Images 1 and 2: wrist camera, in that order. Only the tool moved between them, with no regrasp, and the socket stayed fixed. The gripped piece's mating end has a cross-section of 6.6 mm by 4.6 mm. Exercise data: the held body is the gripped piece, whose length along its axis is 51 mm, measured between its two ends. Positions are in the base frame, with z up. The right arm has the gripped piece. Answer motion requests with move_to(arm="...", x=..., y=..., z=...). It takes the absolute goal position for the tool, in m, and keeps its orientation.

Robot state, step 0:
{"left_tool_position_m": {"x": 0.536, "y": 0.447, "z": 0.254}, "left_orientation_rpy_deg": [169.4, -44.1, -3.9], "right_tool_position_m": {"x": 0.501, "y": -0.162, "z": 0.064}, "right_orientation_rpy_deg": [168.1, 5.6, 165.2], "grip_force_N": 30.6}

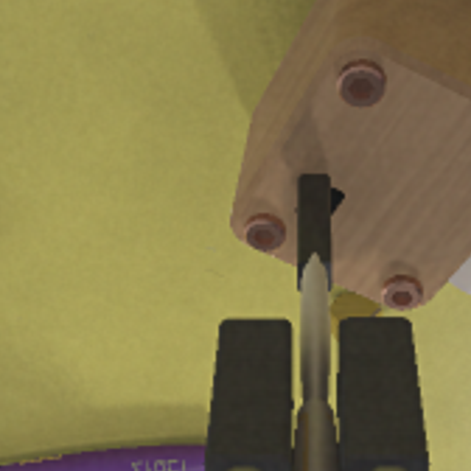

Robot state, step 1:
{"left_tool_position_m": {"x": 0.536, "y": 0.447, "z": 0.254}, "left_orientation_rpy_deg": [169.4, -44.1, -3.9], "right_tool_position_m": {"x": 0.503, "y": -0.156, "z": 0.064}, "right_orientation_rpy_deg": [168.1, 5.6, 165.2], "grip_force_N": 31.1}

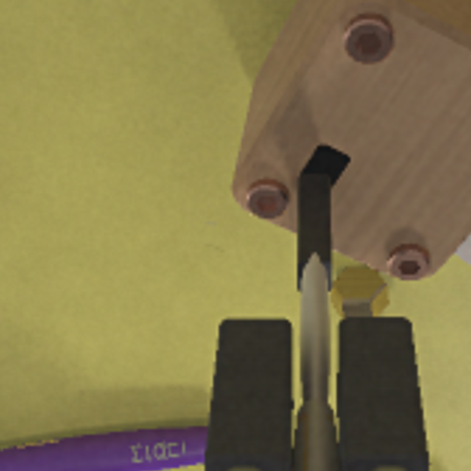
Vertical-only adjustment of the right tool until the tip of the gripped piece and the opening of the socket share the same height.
move_to(arm="right", x=0.503, y=-0.156, z=0.063)
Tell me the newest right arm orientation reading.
[168.1, 5.6, 165.2]
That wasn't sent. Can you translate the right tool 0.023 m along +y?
move_to(arm="right", x=0.503, y=-0.133, z=0.064)
